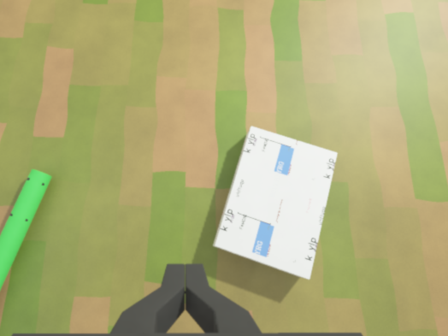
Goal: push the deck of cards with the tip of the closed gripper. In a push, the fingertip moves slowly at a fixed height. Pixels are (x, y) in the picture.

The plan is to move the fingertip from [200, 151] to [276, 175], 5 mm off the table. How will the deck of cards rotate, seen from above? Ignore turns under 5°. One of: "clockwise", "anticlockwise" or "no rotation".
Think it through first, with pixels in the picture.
In the picture, it goes mostly right.
The center of mass is at [275, 199].
The push's line passes above the center of mass.
Pushing right, above the center of mass, turns it clockwise.
Answer: clockwise
